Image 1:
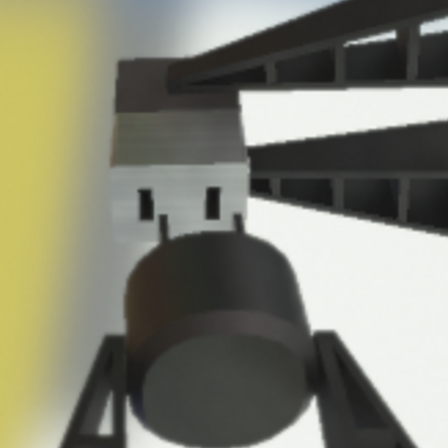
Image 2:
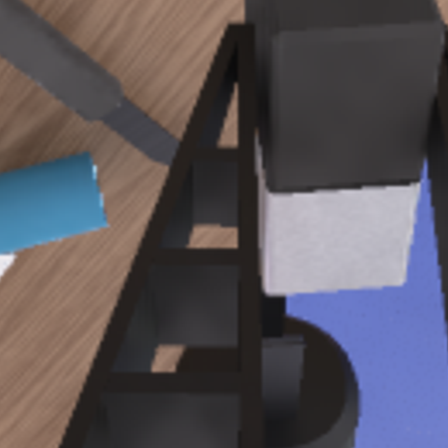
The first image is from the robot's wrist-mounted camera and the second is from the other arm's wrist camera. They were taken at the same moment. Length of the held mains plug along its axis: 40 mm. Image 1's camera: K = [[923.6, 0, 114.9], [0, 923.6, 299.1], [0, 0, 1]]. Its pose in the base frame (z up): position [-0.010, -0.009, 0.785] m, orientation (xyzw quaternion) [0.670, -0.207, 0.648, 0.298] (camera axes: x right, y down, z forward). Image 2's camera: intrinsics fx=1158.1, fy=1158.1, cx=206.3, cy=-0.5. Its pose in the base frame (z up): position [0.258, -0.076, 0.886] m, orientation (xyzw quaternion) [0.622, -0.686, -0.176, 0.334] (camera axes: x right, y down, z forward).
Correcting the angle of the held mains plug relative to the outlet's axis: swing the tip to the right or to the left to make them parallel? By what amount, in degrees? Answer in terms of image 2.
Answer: Left, 1°

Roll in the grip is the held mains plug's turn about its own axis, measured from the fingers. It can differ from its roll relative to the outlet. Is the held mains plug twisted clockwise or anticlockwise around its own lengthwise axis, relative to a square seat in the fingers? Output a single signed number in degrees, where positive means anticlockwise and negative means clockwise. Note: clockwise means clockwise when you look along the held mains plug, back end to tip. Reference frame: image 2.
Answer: 0

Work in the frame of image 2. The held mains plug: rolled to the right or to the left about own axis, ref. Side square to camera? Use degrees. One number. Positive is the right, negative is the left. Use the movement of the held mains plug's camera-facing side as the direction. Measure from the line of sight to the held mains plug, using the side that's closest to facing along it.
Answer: 12

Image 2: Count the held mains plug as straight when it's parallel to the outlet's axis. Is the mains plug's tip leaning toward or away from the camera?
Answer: It's leaning away from the camera.

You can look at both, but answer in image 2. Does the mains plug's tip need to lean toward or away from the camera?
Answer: It needs to lean toward the camera.

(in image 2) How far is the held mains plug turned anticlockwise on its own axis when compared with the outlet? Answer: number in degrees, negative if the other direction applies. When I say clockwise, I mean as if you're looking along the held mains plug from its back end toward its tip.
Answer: -1

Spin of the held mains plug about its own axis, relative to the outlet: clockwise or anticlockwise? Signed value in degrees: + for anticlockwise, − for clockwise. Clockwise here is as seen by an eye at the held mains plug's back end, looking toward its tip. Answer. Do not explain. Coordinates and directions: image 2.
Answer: -1

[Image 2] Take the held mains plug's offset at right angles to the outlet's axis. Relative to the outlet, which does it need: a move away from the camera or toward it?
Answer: away

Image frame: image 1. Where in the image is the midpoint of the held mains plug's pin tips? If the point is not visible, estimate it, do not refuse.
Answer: (199, 227)

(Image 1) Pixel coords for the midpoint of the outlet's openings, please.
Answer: (179, 204)

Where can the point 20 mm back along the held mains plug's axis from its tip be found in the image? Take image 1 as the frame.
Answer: (210, 301)

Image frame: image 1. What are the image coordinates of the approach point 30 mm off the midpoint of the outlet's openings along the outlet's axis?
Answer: (182, 311)

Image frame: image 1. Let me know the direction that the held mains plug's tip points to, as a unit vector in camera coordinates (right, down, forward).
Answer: [-0.02, -0.64, 0.77]

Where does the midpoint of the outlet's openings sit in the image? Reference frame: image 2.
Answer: (319, 208)

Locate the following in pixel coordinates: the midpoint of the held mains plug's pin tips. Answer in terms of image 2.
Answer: (273, 301)

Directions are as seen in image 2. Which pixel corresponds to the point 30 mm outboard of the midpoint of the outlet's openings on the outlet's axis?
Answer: (309, 338)

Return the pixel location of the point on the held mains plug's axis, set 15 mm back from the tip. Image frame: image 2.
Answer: (268, 367)

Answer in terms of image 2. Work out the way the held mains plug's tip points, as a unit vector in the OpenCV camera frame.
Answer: [0.02, -0.80, -0.61]

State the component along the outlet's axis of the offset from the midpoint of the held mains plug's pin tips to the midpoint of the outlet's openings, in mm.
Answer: 15 mm

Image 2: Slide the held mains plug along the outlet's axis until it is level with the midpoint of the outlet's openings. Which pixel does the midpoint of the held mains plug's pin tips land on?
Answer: (276, 231)

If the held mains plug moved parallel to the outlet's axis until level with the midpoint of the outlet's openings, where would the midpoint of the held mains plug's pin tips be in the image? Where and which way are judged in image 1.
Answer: (196, 177)

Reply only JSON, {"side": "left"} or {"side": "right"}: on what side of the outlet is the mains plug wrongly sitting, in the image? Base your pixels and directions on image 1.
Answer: {"side": "right"}

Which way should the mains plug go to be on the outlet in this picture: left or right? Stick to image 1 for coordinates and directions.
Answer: left
